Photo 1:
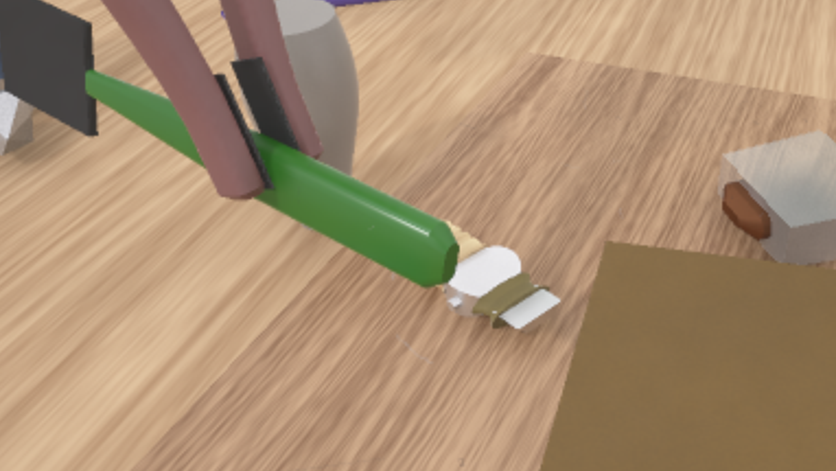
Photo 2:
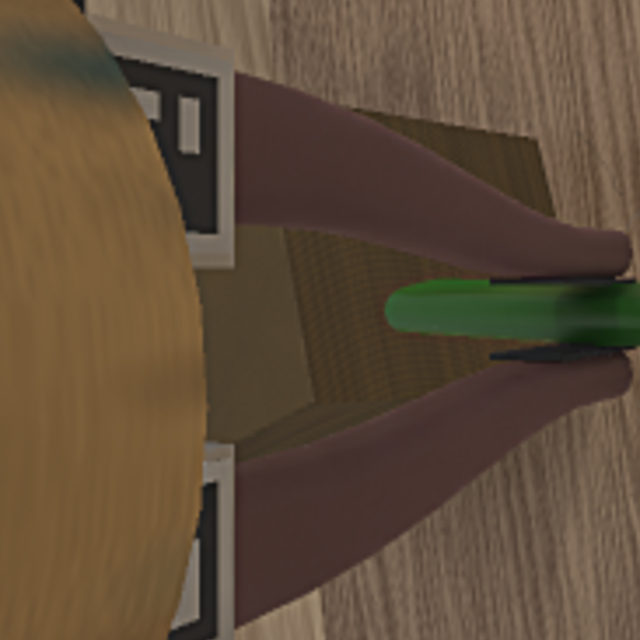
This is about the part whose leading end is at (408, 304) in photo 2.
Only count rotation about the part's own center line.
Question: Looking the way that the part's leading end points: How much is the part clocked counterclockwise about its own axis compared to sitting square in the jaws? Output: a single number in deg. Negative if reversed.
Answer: +13
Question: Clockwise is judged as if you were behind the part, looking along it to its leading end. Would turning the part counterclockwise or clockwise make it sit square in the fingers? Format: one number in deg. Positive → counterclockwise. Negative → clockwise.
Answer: -13
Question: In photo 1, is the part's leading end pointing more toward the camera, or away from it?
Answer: toward
